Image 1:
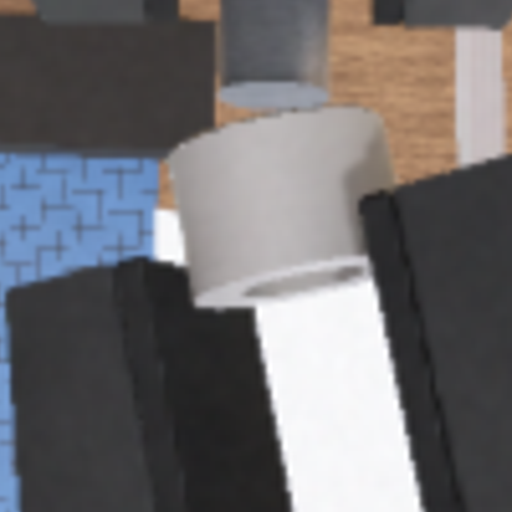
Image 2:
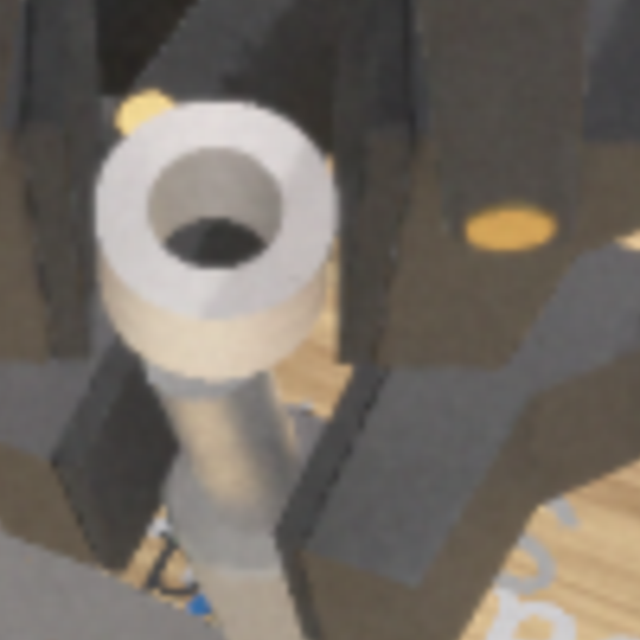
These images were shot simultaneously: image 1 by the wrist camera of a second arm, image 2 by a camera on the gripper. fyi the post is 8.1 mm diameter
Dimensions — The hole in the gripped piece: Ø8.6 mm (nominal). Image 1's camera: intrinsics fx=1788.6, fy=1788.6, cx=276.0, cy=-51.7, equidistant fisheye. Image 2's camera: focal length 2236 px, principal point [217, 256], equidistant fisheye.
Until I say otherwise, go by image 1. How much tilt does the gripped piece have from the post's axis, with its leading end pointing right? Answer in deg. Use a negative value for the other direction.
-12

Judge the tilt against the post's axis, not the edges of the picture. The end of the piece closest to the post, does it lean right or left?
It leans left.

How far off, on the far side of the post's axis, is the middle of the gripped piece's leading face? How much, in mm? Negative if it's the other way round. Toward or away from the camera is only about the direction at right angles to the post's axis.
-3.7

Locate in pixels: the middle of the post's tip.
[273, 96]

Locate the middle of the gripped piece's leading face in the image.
[274, 137]

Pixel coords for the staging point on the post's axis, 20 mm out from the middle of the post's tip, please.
[268, 373]

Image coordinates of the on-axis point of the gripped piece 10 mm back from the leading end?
[302, 277]

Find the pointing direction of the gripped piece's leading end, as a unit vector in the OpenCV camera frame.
[-0.19, -0.93, 0.33]

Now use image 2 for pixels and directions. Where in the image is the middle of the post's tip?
[201, 347]

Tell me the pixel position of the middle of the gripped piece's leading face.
[214, 275]

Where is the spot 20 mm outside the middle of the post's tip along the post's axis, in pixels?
[139, 197]

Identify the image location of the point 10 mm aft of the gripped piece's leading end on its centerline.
[215, 210]

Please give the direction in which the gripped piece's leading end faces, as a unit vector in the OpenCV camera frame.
[-0.01, 0.42, 0.91]

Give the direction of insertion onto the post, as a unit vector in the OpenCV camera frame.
[0.18, 0.49, 0.85]

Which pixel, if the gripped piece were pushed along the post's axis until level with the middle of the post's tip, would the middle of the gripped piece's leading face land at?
[225, 303]

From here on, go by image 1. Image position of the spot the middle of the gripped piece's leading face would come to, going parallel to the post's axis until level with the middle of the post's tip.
[275, 82]
